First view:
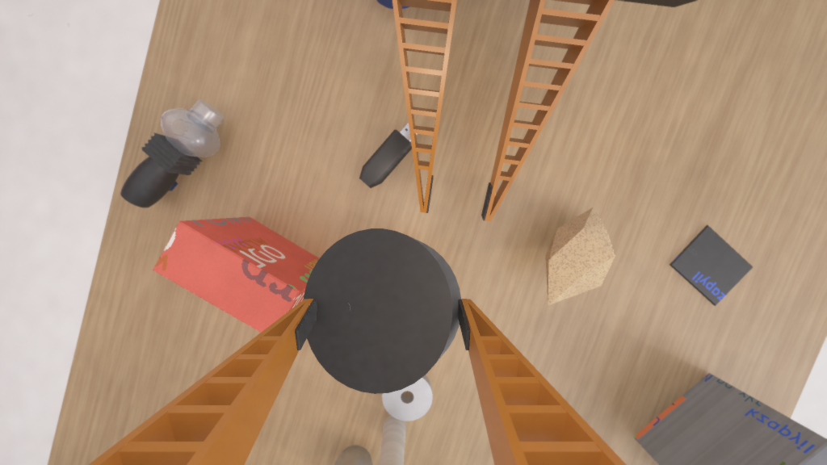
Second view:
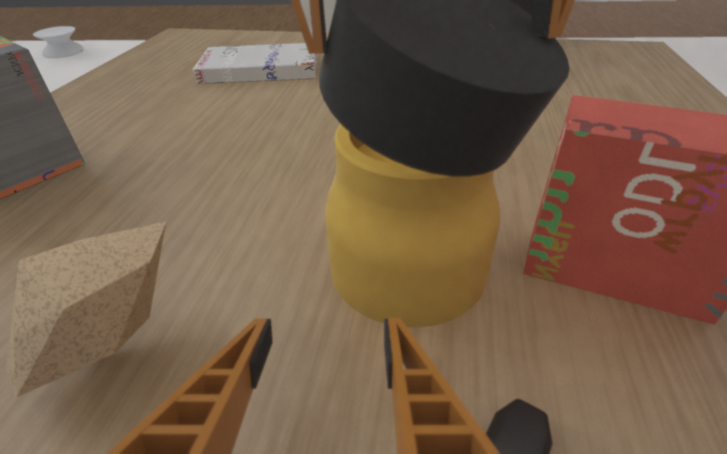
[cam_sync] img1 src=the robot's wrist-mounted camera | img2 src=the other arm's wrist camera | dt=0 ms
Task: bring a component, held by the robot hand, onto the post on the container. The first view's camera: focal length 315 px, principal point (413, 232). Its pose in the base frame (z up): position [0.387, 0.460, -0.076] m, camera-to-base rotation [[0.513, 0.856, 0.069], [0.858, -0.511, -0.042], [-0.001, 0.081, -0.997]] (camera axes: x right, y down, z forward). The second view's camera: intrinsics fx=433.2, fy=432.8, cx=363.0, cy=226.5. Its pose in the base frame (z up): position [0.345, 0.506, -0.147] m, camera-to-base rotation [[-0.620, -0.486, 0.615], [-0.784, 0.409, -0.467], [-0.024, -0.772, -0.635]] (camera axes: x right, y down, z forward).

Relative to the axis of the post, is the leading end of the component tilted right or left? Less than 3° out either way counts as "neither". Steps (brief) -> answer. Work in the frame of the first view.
Leading end at (394, 303)
20 mm back along its center line: (373, 307)
If it were straight, that would be at (390, 323)
The difference has a component of 20.4 px left
At about 3.27 px/mm, that's 20.4 / 3.27 = 6.2 mm
Its back end leans asin(6.2 / 20) = 18° that way, so its leading end points right
Final answer: Right

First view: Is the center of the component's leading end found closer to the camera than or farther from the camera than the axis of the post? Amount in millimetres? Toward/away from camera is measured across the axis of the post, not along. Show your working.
The first view: leading end at (394, 303), post at (392, 315)
The second view: leading end at (420, 102), post at (415, 131)
Let g be the gap along the axis, d the offset away from the first view's camera, and s the offset to the right in the first view
s ≈ -0.1 mm
In the first view it looks -4.5 mm out along the axis: 0.34 g + 0.94 d = -4.5
In the second view it looks 6.8 mm out along the axis: 0.89 g + 0.45 d - 0.03 s = 6.8
Solving: g = 12.3 mm, d = -9.2 mm
Final answer: Closer, 9.2 mm

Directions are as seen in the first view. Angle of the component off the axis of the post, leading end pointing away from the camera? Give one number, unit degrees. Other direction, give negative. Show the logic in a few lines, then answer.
Leading end at (394, 303)
20 mm back along its center line: (373, 307)
If it were straight, that would be at (390, 323)
The difference has a component of 10.6 px closer to the camera
At about 3.19 px/mm, that's 10.6 / 3.19 = 3.3 mm
Its back end leans asin(3.3 / 20) = 9° that way, so its leading end points farther from the camera
Final answer: 9
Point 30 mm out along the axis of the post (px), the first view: (386, 348)
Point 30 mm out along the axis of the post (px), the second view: (422, 11)
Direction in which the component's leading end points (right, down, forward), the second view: [-0.28, 0.61, 0.74]
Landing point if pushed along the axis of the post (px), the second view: (417, 148)
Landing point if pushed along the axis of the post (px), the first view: (396, 293)

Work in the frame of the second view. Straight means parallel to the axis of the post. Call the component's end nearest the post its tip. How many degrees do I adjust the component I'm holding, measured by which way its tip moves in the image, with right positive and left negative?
19°

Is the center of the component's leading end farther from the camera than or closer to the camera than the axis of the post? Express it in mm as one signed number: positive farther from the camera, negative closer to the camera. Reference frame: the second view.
-9.2

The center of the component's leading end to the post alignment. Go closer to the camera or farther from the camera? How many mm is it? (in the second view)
Farther, 9.2 mm

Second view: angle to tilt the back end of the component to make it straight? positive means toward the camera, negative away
-9°

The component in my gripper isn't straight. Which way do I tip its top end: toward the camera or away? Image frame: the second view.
Away from the camera.
